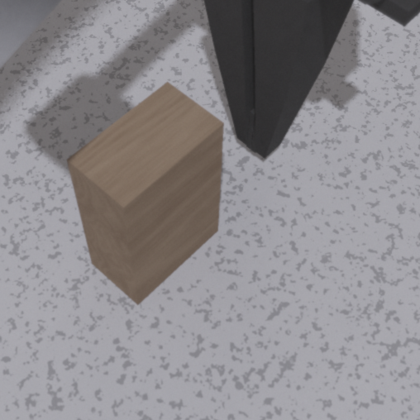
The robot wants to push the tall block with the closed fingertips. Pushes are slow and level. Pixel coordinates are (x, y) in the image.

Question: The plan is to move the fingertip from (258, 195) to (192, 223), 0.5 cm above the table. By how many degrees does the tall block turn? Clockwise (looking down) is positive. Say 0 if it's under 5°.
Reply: 0
